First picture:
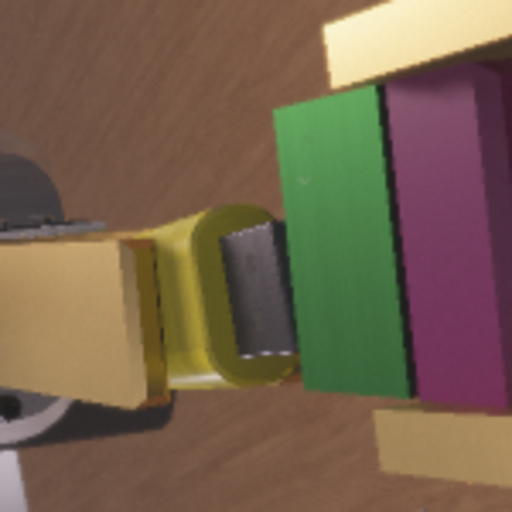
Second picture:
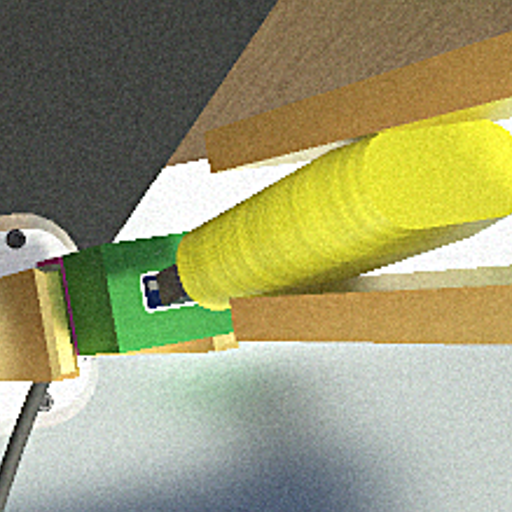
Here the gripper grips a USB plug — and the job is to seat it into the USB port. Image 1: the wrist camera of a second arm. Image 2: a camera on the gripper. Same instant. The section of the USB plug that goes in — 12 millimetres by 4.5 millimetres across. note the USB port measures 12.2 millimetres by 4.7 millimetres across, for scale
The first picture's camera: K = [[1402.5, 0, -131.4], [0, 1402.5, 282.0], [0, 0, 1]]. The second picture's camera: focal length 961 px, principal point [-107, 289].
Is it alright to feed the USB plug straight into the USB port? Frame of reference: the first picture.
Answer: No. Swing the USB plug's tail end 4° toward the top of the picture and 8° nearer to the camera, pivoting on its tip. Shift the USB plug 3.4 mm toward the top of the picture. Then guide it straight in.

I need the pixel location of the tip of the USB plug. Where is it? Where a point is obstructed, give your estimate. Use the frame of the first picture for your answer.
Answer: [305, 283]

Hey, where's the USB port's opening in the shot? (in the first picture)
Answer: [368, 240]

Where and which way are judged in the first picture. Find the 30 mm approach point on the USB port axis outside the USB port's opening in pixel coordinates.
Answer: [185, 255]

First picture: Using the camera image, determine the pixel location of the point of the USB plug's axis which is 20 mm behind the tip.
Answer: [216, 300]

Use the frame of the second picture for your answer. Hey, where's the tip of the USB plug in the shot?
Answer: [199, 283]

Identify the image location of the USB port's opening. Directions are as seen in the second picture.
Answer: [182, 286]

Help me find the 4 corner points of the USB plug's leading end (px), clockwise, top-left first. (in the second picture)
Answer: [153, 273], [236, 261], [244, 293], [161, 307]

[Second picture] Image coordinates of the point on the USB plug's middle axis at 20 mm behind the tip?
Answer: [281, 247]

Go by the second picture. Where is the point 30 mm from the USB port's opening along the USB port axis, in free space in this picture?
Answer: [327, 263]

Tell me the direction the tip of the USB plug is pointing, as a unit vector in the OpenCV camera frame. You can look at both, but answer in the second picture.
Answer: [-0.15, 0.20, 0.97]

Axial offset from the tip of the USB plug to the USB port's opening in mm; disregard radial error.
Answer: 9.6 mm

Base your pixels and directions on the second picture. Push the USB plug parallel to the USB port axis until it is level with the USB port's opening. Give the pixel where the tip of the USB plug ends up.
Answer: [161, 290]

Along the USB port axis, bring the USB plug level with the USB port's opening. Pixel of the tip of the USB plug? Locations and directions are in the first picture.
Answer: [373, 281]

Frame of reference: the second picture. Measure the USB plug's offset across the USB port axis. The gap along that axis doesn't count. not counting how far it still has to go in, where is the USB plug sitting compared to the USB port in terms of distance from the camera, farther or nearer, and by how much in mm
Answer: nearer, 3.4 mm

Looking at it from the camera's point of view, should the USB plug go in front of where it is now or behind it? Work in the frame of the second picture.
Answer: behind
